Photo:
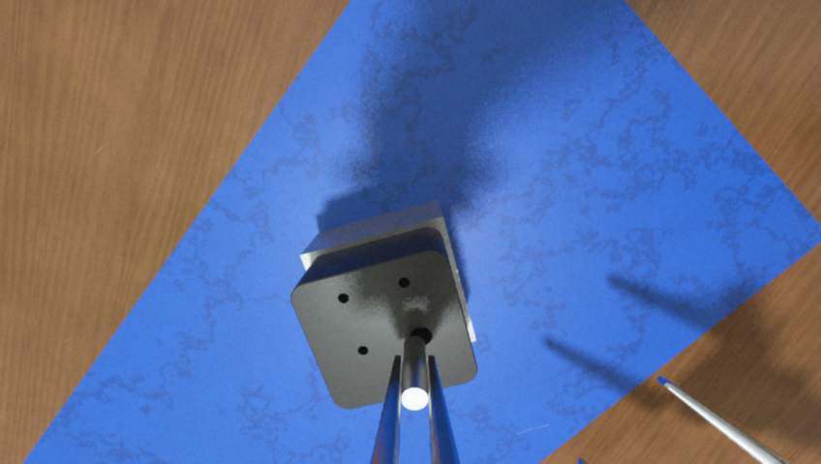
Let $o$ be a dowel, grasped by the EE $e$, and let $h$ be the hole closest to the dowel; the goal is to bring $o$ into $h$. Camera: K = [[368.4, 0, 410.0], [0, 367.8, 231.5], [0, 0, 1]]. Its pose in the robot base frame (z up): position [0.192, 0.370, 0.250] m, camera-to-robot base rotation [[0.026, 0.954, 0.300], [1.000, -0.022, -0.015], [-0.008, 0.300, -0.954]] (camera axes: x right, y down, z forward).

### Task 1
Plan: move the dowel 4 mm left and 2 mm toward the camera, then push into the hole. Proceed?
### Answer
No. That move goes the wrong way. Shift the dowel 4 mm right and 2 mm toward the camera. Then slide it straight in.

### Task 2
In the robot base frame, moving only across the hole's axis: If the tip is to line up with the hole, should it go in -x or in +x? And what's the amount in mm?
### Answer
2 mm -x

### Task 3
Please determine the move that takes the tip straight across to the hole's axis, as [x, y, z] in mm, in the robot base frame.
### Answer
[-1.7, 3.6, 0.0]

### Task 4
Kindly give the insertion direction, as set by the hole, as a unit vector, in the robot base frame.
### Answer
[0.00, 0.00, -1.00]

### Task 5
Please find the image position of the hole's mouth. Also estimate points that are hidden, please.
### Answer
(421, 336)

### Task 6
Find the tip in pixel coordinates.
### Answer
(414, 345)

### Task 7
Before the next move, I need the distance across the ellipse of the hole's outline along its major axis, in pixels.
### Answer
22

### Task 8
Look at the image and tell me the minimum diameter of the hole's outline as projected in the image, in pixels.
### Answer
19

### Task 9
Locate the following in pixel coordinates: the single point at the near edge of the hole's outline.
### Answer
(421, 326)

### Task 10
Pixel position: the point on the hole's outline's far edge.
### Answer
(421, 345)

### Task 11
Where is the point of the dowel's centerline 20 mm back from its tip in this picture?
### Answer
(414, 371)

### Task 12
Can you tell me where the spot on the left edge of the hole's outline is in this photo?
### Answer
(410, 336)

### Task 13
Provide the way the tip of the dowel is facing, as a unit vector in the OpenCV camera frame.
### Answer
[0.01, -0.30, 0.95]

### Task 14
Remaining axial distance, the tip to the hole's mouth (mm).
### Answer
5 mm

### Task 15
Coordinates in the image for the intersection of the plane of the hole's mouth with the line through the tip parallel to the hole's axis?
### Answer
(414, 339)

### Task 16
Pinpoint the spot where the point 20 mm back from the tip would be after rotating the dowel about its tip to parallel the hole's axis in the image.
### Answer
(414, 371)
